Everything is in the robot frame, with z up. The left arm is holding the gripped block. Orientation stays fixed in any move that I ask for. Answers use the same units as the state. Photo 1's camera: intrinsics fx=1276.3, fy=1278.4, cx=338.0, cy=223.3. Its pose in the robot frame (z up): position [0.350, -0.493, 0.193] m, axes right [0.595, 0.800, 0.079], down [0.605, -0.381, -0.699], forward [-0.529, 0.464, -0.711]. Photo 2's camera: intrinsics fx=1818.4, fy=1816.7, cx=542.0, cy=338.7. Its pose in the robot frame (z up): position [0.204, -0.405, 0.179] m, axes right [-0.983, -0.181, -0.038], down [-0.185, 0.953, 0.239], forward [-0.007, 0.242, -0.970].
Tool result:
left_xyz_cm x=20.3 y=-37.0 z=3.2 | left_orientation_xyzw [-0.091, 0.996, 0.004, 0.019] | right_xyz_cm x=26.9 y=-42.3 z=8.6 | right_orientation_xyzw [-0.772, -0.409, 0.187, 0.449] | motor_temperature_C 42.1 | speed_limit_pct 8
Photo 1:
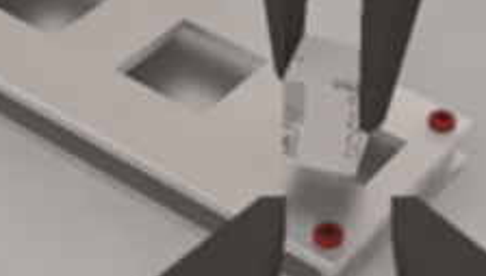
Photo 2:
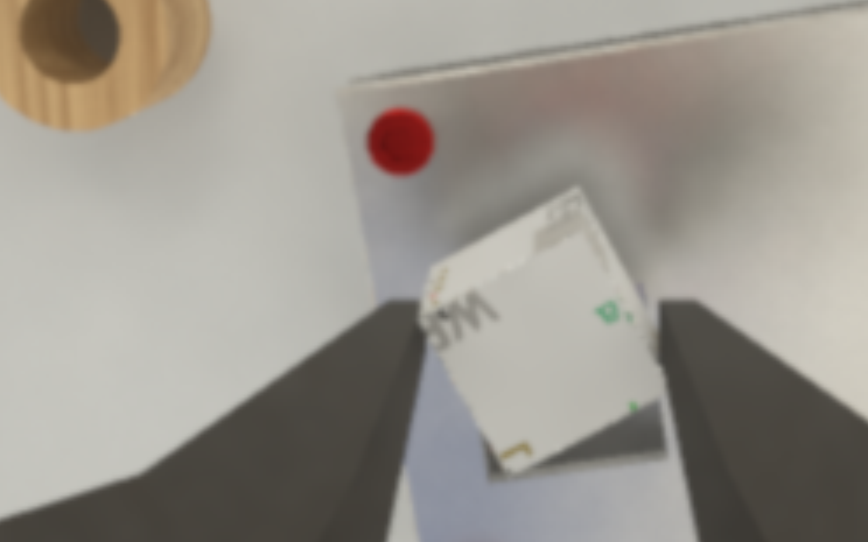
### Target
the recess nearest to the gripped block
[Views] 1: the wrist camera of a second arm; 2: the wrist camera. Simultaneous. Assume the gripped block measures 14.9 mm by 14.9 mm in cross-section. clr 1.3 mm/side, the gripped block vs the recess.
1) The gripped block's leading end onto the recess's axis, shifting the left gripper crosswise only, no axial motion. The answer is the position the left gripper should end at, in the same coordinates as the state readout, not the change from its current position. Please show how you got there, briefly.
Now at x=20.3 y=-37.0 z=3.2
Move by x=-0.3 y=1.0 z=0.0
x: 20.3 - 0.3 = 20.0
y: -37.0 + 1.0 = -36.0
z: 3.2 + 0.0 = 3.2
So: x=20.0 y=-36.0 z=3.2
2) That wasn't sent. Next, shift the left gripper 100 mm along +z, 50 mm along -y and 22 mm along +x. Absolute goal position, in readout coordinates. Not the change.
x=22.5 y=-42.0 z=13.2
